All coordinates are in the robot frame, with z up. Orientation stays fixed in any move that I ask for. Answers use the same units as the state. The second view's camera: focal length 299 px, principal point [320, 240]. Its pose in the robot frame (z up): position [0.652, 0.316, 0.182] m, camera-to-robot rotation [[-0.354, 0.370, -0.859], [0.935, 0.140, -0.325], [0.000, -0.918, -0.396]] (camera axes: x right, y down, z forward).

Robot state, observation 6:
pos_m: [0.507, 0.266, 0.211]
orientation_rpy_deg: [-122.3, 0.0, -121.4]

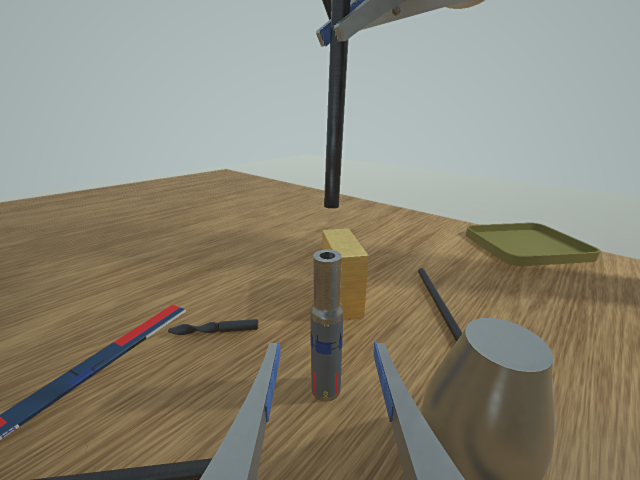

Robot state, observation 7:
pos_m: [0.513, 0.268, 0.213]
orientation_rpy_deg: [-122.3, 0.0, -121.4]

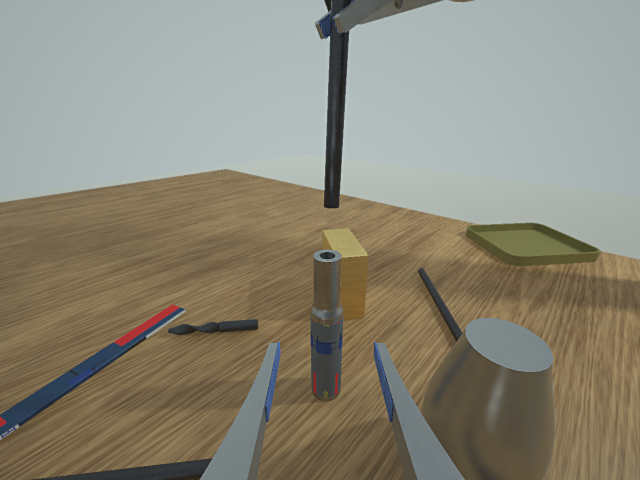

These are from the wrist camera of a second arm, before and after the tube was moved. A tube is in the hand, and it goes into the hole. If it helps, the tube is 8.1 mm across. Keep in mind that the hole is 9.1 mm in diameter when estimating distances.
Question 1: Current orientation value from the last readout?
[-122.3, 0.0, -121.4]

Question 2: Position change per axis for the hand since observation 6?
[0.006, 0.002, 0.002]
